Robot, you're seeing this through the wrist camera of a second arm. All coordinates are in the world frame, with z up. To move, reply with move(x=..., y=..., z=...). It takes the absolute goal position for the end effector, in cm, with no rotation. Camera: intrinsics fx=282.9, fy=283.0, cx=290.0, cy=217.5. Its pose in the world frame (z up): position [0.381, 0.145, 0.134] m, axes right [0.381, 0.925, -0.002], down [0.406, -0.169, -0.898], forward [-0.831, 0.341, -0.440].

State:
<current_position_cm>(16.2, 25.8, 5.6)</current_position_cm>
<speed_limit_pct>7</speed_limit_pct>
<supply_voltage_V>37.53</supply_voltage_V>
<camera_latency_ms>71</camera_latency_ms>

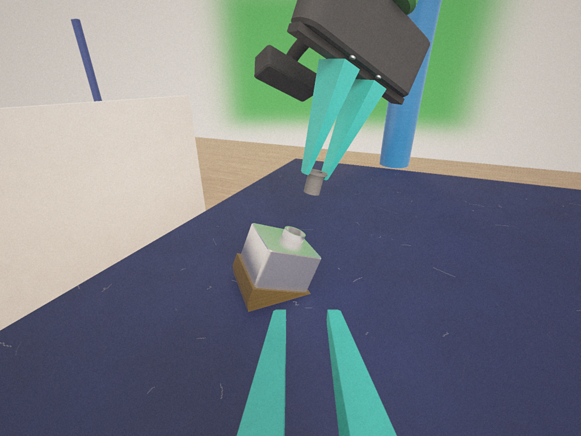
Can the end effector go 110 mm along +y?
move(x=16.2, y=36.8, z=5.6)
